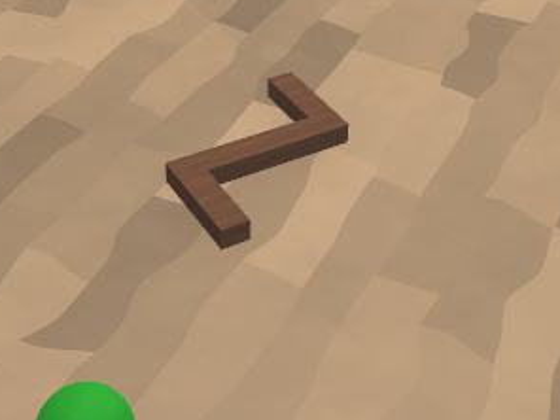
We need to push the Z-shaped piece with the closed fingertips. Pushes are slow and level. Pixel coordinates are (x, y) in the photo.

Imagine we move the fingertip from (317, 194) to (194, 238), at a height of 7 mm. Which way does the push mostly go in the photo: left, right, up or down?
left

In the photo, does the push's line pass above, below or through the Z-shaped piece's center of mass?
Below it

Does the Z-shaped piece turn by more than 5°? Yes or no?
Yes
